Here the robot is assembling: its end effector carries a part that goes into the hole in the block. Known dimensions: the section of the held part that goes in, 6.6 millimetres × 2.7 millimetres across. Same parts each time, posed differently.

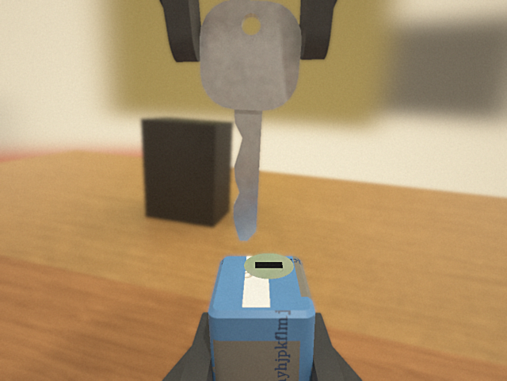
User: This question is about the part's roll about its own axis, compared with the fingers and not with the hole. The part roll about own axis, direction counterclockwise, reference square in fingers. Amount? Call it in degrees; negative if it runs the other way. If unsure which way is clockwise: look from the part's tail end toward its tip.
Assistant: 0
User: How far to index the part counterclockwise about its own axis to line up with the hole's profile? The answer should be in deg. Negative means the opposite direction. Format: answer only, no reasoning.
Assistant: 0
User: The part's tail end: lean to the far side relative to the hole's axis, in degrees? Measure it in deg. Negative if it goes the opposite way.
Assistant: -3
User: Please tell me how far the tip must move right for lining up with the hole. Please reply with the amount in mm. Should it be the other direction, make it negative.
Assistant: +6.5
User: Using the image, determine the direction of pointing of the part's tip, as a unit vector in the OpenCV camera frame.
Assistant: [-0.04, 0.95, 0.32]
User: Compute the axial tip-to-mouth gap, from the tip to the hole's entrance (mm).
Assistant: 4.8 mm

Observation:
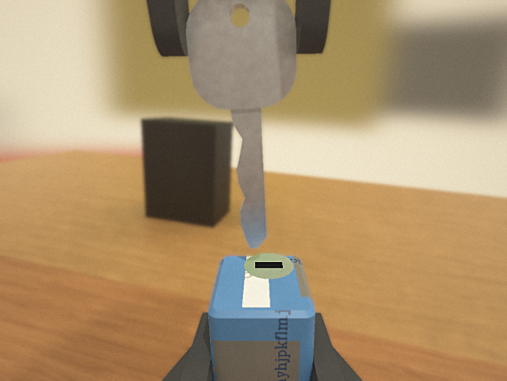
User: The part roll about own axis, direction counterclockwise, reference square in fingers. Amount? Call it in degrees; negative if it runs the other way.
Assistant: 0
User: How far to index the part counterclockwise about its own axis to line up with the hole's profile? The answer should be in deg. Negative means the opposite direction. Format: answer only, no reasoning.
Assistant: 0
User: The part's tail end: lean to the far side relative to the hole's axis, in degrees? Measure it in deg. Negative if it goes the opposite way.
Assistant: -3
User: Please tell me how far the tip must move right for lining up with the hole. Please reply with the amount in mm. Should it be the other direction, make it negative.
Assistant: +3.7
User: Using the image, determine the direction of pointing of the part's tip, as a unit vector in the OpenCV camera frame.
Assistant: [0.05, 0.94, 0.32]
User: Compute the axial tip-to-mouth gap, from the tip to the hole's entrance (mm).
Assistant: 5.2 mm

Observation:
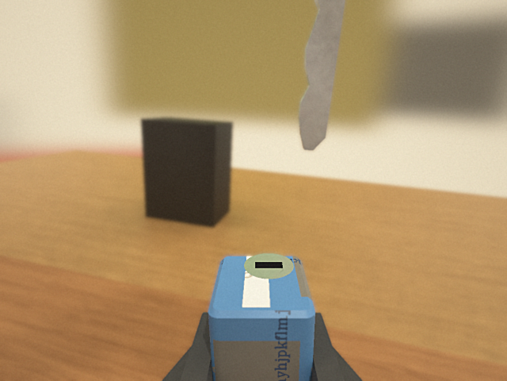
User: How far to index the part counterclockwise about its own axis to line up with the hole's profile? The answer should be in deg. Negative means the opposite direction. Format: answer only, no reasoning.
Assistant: +1
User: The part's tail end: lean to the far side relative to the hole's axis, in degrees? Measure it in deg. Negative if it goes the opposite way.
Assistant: -2
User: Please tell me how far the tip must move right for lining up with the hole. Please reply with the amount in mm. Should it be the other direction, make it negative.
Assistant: -8.7
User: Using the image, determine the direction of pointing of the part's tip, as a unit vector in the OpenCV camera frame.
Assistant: [-0.06, 0.94, 0.33]
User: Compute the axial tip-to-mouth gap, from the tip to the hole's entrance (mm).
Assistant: 29.6 mm

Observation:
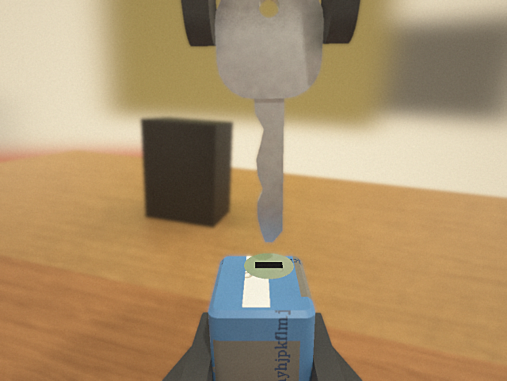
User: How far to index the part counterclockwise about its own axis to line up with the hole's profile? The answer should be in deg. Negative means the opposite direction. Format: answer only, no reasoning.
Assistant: 0
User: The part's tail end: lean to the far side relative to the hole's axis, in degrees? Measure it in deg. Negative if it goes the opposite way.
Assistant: 0
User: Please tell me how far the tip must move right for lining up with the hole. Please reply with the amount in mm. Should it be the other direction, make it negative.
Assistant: 0.0
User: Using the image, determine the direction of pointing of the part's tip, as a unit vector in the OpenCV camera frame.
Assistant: [0.01, 0.96, 0.28]
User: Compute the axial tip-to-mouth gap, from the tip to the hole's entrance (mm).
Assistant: 7.0 mm

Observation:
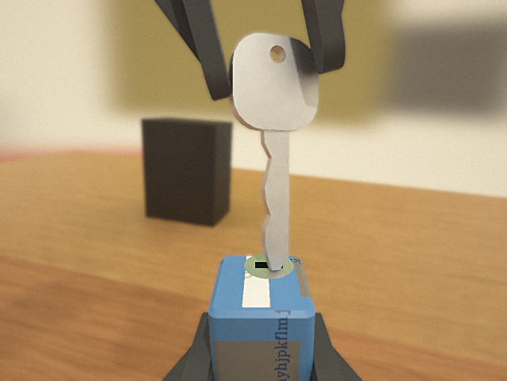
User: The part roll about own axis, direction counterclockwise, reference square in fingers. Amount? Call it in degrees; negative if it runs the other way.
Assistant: +21
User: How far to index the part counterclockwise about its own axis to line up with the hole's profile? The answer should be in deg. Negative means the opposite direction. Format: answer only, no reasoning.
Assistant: -20
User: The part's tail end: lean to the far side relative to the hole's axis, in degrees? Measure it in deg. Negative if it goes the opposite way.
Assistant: +13
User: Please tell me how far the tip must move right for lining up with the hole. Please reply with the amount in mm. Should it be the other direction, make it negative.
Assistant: -1.3
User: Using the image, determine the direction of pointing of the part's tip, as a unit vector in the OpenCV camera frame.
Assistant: [0.00, 1.00, 0.06]
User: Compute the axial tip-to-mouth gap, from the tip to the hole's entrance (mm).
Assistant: 0.5 mm
